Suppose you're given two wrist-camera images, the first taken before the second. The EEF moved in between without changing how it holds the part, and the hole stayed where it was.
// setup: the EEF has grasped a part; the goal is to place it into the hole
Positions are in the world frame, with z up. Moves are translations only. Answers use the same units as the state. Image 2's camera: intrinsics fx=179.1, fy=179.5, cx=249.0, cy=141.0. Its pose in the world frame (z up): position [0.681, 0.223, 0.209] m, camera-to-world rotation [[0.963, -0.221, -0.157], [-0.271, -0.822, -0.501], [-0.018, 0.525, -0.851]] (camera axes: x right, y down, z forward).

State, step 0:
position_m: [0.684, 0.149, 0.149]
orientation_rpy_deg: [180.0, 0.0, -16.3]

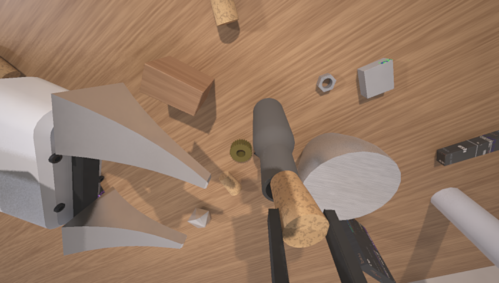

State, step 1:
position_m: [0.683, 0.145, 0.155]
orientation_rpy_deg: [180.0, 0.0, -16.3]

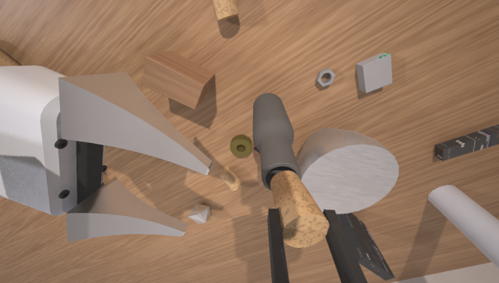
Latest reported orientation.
[180.0, 0.0, -16.3]
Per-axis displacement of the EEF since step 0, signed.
[-0.001, -0.004, 0.006]
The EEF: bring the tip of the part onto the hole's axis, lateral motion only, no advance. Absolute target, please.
[0.681, 0.142, 0.155]
